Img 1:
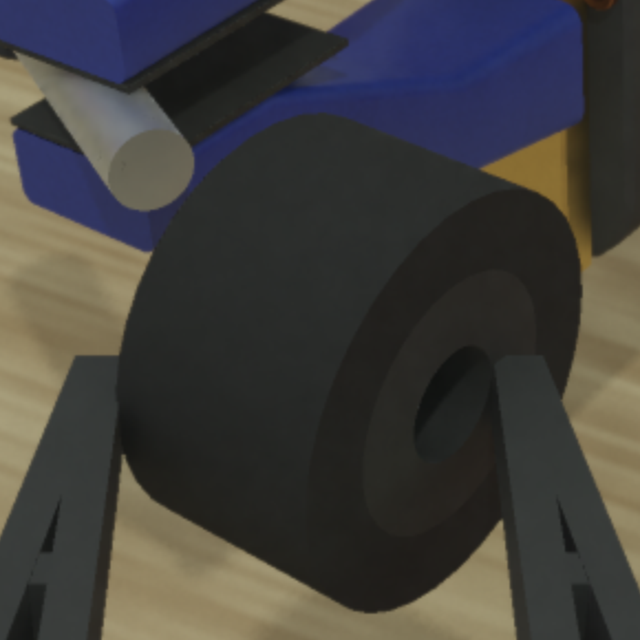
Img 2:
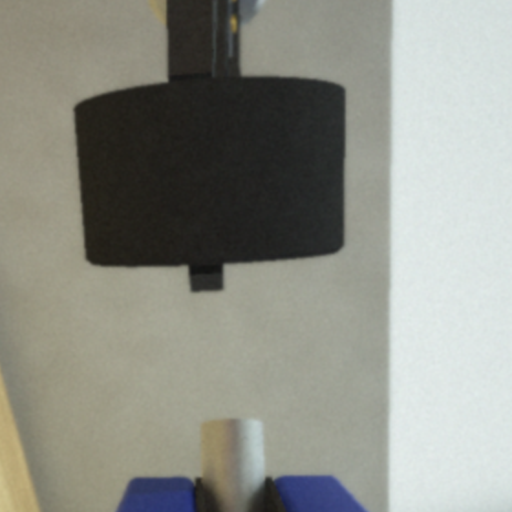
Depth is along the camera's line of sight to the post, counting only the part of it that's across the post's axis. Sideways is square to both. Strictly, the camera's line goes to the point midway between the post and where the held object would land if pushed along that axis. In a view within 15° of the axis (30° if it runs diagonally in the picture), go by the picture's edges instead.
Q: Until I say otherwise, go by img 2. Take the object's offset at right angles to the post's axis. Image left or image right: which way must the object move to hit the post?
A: Image right
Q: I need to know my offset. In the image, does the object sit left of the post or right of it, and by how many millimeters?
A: Left of it, 2 mm
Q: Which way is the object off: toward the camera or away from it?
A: Toward the camera, 1 mm.
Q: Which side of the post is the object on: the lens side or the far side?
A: the lens side
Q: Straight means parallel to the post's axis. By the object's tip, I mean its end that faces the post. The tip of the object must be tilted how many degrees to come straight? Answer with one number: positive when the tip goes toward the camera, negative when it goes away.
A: +27°
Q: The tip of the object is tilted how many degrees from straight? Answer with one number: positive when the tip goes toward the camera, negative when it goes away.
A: -27°
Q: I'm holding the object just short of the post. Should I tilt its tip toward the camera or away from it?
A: Toward the camera.
